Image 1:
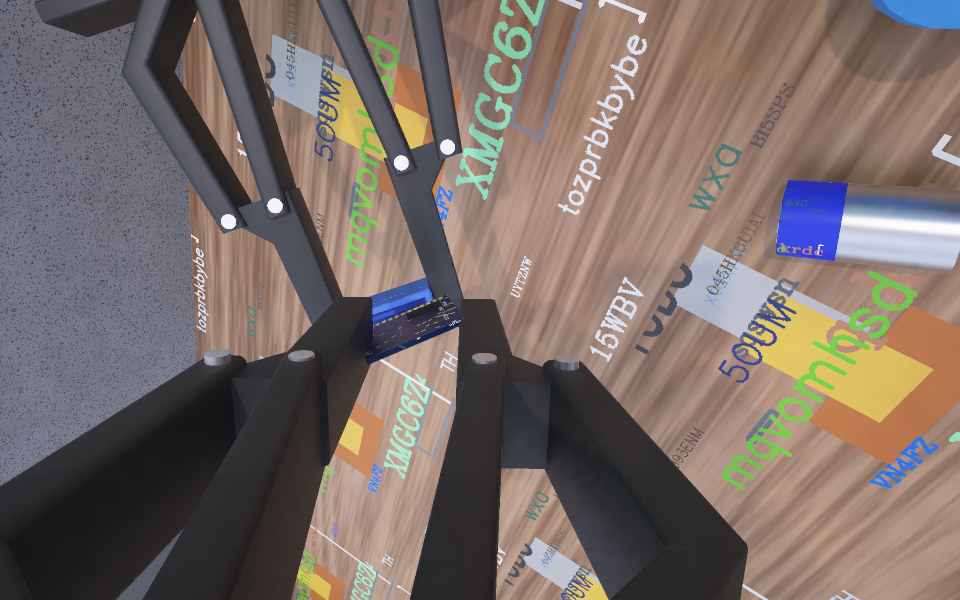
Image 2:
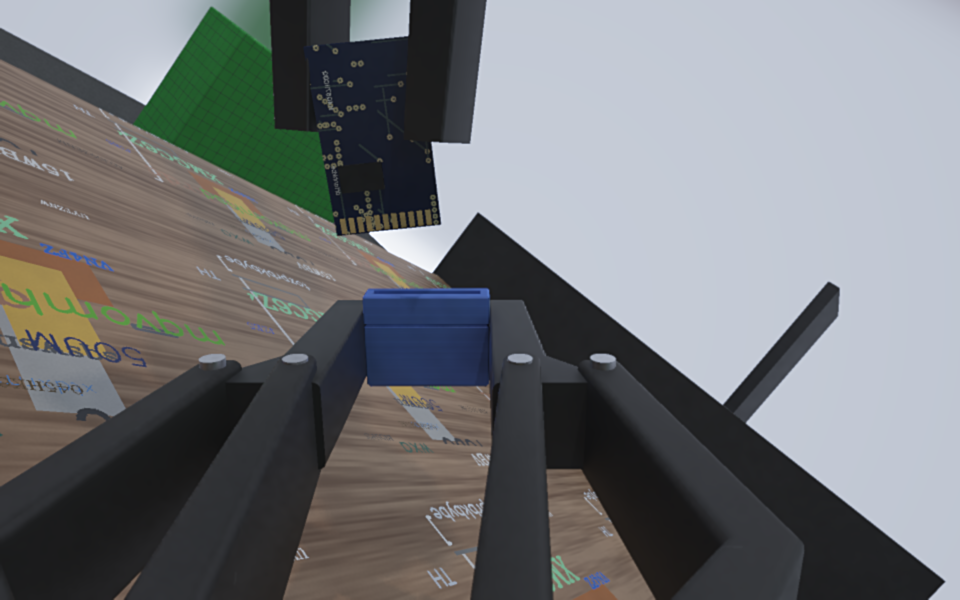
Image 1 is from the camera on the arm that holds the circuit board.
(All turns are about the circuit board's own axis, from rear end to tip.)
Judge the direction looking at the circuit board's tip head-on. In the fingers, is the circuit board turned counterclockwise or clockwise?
clockwise
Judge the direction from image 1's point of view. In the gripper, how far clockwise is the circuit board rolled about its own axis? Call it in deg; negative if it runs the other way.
-23
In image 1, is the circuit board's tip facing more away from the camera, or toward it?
away
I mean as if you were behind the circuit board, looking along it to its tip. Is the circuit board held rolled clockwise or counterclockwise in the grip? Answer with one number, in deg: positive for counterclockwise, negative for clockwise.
23
